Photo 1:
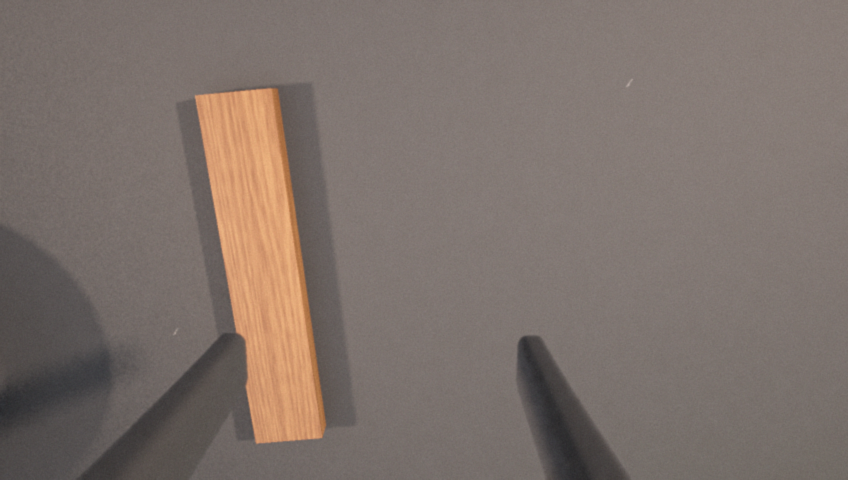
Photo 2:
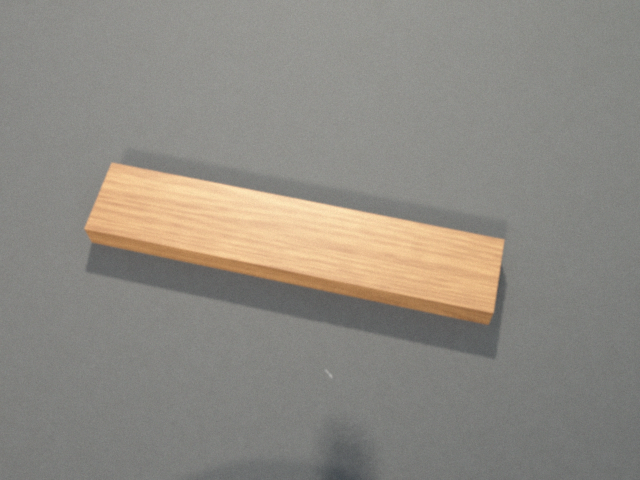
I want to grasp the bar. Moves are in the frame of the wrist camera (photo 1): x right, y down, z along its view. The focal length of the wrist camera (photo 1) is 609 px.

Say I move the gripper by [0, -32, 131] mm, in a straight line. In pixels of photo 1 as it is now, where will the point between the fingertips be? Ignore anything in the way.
[401, 237]

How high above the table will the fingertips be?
14 mm

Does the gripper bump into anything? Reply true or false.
false

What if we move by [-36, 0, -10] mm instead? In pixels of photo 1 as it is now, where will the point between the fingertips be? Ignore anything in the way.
[227, 368]

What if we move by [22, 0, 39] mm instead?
[458, 336]

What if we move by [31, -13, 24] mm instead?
[493, 299]

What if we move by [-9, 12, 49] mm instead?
[365, 367]

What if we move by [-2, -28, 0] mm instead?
[375, 248]

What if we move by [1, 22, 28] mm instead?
[390, 416]

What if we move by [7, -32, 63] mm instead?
[414, 234]
